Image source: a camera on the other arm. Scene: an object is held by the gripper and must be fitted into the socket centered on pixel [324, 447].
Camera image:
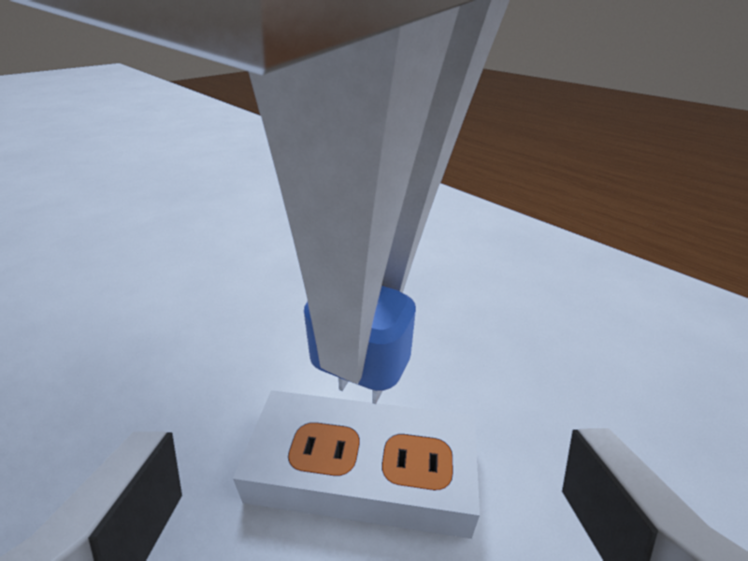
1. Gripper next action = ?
Tilt the object's top 3 degrees away from the viewer, pivoting on its tip. Roll it 16 degrees anticlockwise, as seen from its top. Shift the object 15 mm to the left and 5 mm away from the viewer. Then slide it straight in.

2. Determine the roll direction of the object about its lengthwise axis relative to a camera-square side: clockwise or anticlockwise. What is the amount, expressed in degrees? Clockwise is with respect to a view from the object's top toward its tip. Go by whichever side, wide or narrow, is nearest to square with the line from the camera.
clockwise, 26 degrees

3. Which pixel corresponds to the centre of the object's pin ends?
[361, 391]

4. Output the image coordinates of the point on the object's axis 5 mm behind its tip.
[360, 382]

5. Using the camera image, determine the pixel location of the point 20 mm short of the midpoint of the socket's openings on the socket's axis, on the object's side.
[320, 418]

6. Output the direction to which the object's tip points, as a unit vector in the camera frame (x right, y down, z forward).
[-0.02, 0.77, 0.64]

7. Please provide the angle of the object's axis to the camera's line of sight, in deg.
36 degrees

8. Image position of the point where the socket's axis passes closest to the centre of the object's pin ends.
[316, 383]

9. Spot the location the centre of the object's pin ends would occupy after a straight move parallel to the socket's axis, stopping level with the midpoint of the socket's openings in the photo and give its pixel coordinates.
[362, 454]
